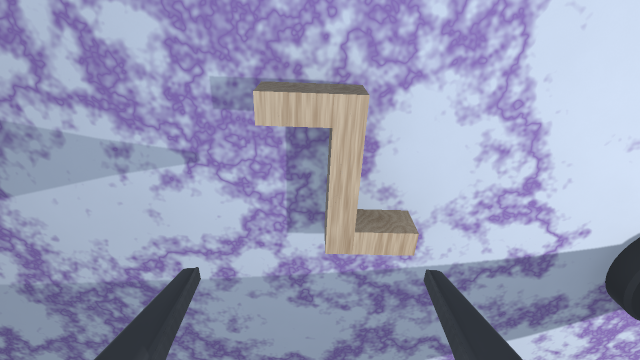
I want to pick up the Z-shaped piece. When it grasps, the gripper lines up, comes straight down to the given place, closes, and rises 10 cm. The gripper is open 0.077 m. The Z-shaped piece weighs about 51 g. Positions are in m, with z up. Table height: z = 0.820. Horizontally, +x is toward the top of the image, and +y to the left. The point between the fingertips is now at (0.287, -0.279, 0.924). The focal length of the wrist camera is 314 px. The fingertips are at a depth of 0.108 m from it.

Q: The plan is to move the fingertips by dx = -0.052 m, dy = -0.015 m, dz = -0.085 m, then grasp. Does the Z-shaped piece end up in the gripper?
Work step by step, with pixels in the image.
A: Open fingertips: (279, 239) and (396, 240)
Their height above the table: 0.019 m
Way in: a finger hits the Z-shaped piece at (400, 245).
Answer: No.
